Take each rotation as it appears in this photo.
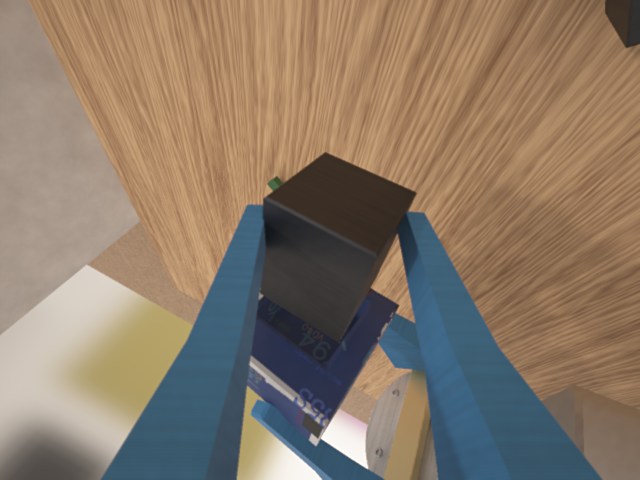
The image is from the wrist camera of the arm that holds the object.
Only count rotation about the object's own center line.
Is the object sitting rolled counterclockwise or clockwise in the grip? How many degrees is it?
clockwise, 30 deg
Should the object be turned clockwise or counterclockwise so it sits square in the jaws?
counterclockwise
